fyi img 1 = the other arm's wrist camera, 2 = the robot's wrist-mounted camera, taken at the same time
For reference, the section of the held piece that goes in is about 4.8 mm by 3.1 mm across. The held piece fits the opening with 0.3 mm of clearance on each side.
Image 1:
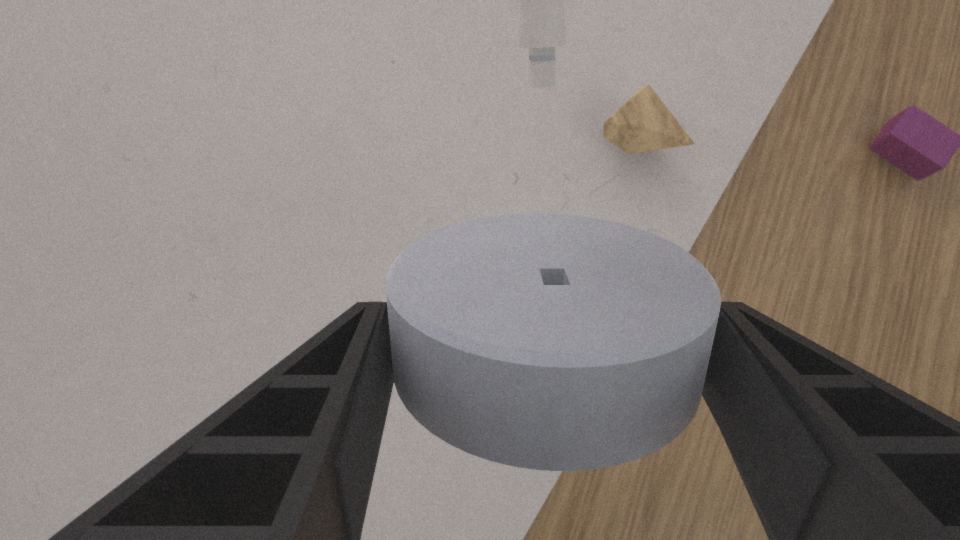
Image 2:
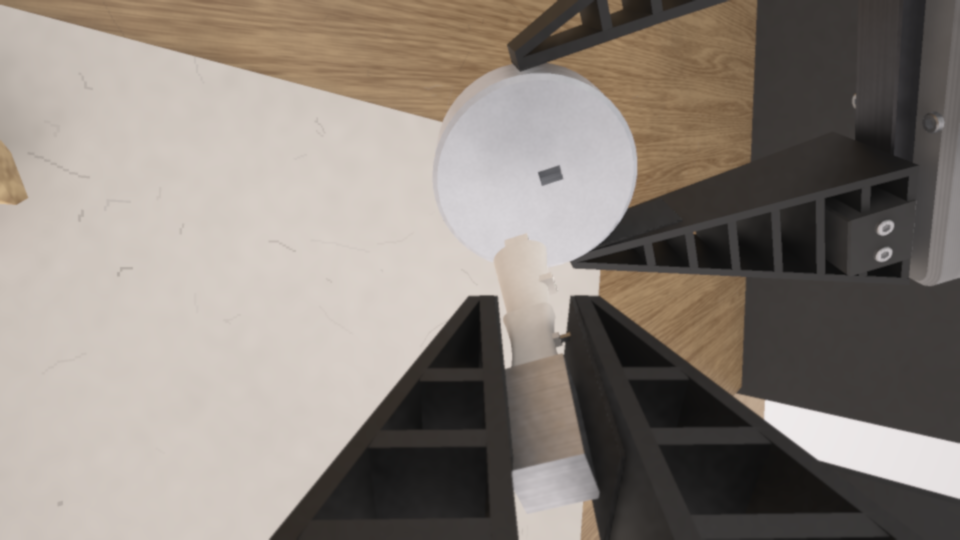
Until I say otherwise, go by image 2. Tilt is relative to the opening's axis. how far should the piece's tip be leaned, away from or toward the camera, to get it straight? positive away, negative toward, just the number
+3°
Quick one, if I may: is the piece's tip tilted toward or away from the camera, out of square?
Toward
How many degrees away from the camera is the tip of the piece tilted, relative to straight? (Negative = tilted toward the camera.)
-3°
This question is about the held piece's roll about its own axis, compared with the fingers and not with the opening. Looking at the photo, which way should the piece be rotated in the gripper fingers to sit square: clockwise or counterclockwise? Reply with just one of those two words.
clockwise
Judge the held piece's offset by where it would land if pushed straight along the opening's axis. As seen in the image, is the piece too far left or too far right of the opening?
Too far left
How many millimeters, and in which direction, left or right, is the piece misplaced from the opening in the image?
11 mm, left
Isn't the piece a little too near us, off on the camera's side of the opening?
No
